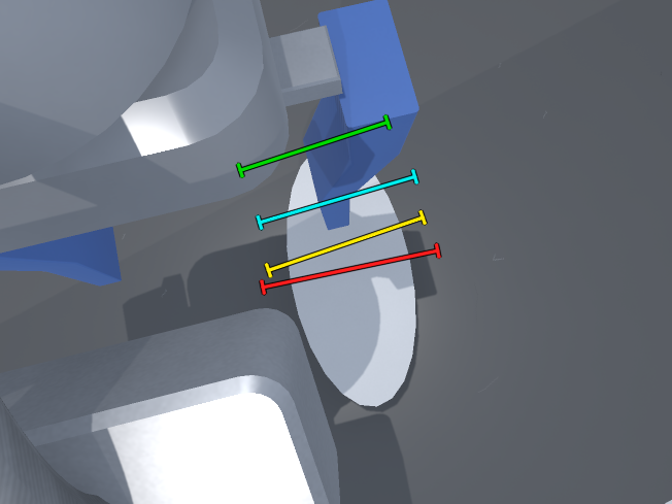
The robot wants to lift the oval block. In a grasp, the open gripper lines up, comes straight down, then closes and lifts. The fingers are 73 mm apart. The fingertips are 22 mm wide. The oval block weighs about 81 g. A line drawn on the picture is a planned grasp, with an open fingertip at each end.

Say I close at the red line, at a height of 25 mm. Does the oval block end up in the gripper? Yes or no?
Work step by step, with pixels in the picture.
Open fingertips: (262, 287) and (437, 250)
Way in: clear.
Between the pads: nothing. They close 5 mm short of it.
Answer: No
